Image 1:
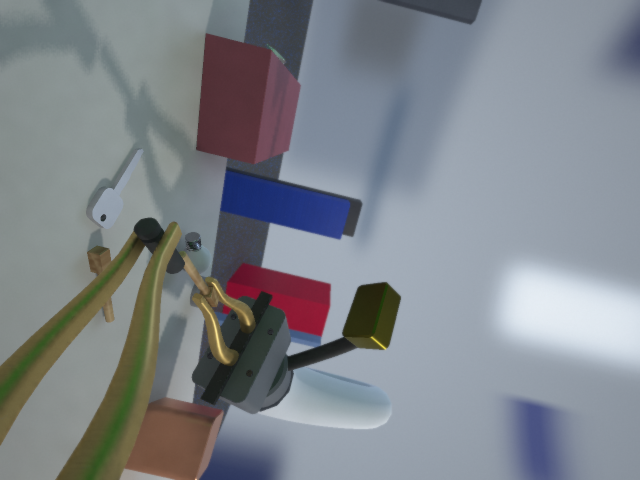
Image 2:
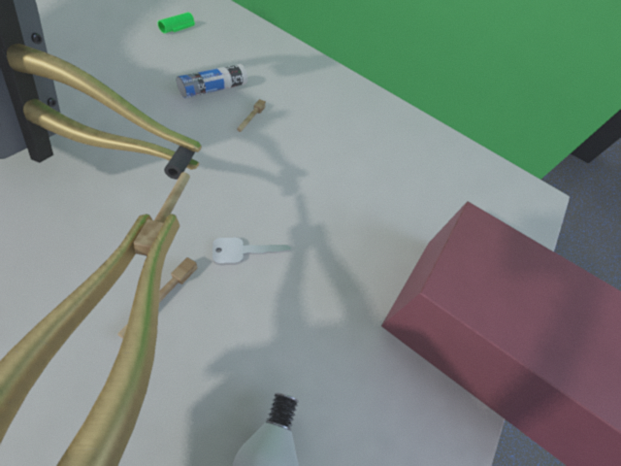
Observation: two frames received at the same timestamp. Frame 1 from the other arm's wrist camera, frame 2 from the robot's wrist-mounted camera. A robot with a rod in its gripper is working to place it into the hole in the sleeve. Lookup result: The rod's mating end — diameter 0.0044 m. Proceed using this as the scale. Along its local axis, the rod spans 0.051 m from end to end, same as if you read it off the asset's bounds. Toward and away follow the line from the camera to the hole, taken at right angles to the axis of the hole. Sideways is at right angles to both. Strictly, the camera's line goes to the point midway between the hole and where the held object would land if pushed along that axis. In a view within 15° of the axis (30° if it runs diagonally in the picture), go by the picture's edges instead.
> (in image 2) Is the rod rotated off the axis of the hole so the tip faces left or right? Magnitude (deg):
0°
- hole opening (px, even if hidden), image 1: [175, 265]
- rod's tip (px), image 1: [180, 254]
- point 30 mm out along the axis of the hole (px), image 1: [197, 295]
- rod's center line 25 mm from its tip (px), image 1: [198, 280]
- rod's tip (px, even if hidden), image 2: [186, 175]
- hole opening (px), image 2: [173, 172]
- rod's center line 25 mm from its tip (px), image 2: [168, 207]
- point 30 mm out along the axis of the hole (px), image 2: [148, 211]
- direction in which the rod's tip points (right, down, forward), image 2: [0.01, -0.70, 0.71]
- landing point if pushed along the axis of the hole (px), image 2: [186, 175]
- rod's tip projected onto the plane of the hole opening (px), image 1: [180, 253]
